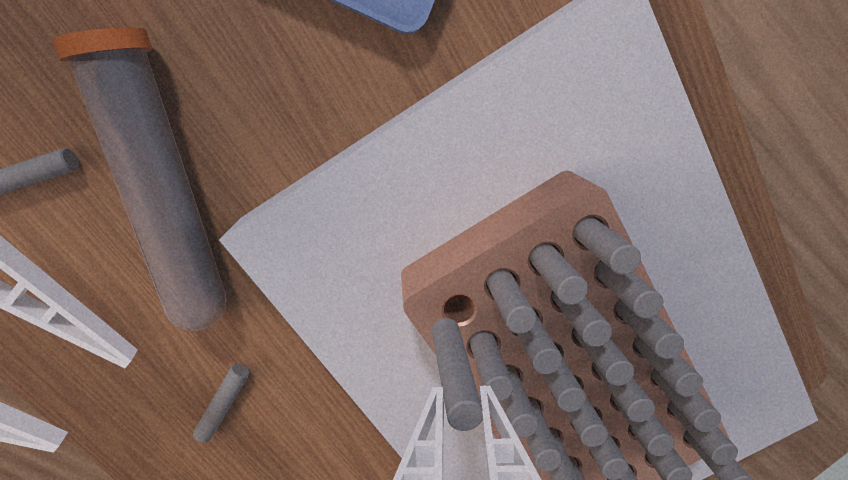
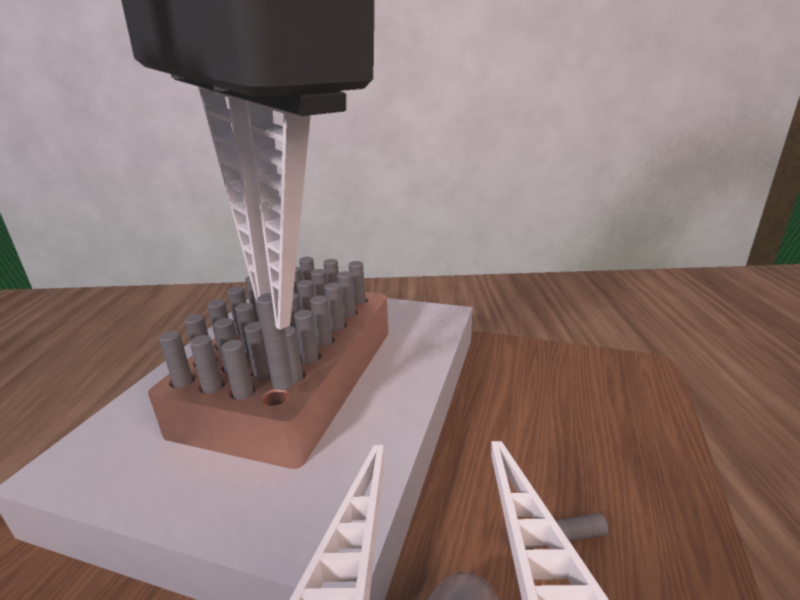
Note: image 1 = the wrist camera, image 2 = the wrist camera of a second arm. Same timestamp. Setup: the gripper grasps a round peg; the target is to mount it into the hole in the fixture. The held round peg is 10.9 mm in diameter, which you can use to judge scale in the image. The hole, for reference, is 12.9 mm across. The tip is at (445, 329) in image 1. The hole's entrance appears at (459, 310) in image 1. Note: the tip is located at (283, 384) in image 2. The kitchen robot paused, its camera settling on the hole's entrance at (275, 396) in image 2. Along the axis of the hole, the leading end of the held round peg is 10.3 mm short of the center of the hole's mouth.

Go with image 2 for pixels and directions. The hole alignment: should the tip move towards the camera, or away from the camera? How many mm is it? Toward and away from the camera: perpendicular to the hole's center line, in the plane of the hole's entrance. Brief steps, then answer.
Image 2: tip at (283, 384), hole at (275, 396)
Image 1: tip at (445, 329), hole at (459, 310)
Let g be the gap along the axis, d the offset away from image 2's camera, and s the offset to the right in image 2
s ≈ 5.3 mm
In image 2 it looks 5.1 mm out along the axis: 0.81 g + 0.59 d - 0.01 s = 5.1
In image 1 it looks -7.6 mm across the axis (right is positive): 0.78 d - 0.62 s = -7.6
Solving: g = 10.4 mm, d = -5.5 mm
Final answer: away, 5.5 mm
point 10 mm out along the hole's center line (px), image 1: (463, 321)
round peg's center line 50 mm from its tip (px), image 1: (465, 414)
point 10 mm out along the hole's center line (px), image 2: (272, 381)
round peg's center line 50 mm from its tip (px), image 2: (268, 300)
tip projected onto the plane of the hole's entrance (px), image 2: (286, 400)
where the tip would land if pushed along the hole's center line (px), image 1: (442, 317)
